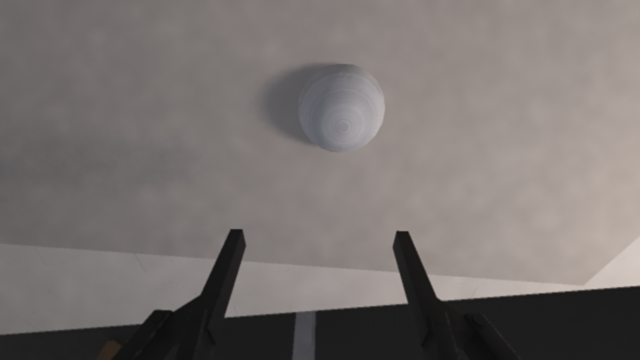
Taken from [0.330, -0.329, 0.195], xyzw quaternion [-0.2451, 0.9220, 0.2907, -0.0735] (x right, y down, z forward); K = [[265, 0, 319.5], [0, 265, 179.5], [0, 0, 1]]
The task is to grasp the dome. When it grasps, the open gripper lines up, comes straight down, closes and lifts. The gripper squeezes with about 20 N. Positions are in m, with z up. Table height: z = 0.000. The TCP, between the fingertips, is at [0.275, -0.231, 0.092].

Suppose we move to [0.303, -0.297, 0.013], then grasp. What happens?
A finger catches its edge, and pushes it aside.

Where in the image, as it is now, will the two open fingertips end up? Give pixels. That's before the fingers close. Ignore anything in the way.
[269, 71] and [398, 72]

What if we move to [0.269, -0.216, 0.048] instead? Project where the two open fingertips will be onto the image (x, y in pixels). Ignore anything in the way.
[260, 207] and [375, 208]

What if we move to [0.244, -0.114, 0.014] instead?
[251, 258] and [331, 259]

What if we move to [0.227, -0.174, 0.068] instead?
[284, 279] and [390, 280]

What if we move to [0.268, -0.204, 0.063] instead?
[250, 233] and [368, 234]
